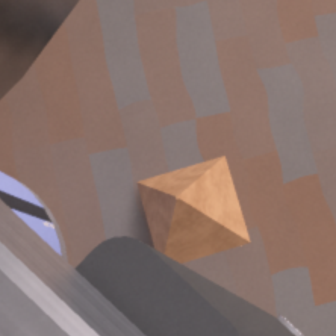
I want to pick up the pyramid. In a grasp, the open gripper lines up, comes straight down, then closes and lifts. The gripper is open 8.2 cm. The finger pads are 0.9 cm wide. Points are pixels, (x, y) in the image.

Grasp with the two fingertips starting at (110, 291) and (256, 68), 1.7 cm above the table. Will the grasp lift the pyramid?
No.
